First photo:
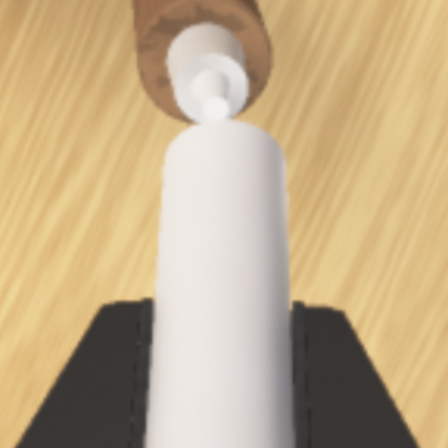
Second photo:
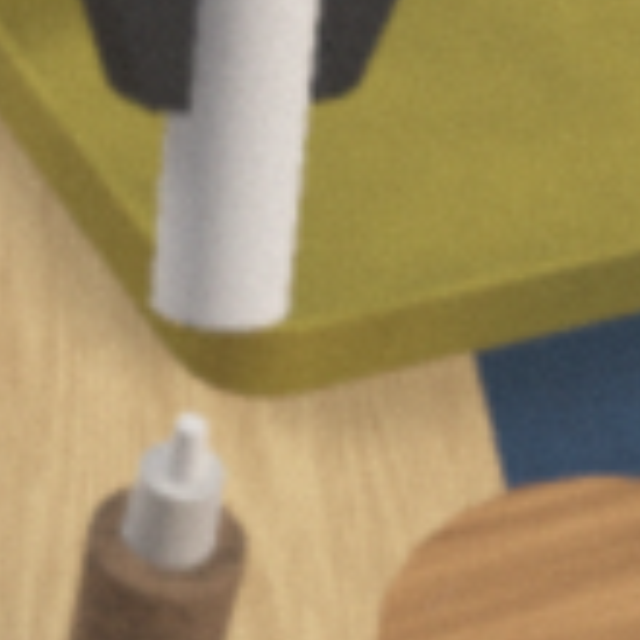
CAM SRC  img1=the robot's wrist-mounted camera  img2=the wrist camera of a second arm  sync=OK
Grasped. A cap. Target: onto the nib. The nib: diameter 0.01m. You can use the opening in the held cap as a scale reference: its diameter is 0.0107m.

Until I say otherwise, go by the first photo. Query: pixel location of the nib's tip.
[215, 109]
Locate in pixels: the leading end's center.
[225, 164]
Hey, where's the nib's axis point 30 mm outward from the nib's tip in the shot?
[240, 226]
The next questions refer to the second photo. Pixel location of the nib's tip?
[192, 424]
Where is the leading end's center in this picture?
[219, 309]
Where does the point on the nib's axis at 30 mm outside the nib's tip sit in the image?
[242, 188]
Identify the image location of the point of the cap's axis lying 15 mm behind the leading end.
[231, 158]
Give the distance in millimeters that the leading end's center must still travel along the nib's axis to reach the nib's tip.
15.4 mm
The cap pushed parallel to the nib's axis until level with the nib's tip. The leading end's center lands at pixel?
[194, 423]
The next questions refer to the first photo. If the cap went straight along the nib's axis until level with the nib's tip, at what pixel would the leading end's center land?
[213, 109]
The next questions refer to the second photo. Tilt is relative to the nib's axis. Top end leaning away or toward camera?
away
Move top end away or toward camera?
toward
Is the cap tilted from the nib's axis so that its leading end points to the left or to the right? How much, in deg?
7 deg right
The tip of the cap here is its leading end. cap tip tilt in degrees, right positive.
7
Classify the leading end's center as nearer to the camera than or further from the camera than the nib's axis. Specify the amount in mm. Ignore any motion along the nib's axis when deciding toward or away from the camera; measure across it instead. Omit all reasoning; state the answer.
0.1 mm further
